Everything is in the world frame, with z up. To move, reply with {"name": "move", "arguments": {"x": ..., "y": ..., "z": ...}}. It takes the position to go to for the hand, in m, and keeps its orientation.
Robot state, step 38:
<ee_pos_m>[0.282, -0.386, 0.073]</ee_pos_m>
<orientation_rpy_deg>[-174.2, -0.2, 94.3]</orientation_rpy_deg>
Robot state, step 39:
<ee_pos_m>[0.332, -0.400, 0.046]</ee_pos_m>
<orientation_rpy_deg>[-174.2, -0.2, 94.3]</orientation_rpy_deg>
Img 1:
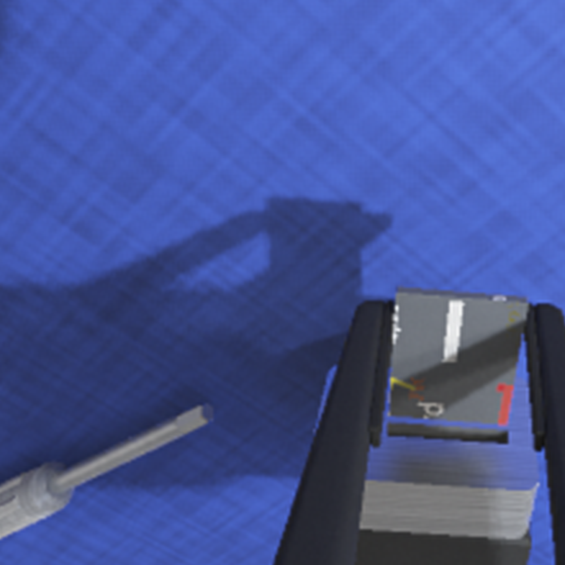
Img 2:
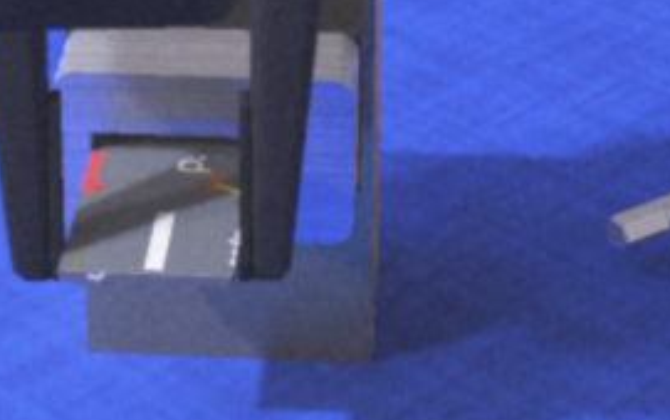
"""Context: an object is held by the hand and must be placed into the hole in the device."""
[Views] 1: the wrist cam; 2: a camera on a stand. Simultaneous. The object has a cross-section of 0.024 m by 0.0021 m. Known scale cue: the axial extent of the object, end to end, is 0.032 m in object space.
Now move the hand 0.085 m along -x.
{"name": "move", "arguments": {"x": 0.247, "y": -0.400, "z": 0.046}}
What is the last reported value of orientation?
[-174.2, -0.2, 94.3]
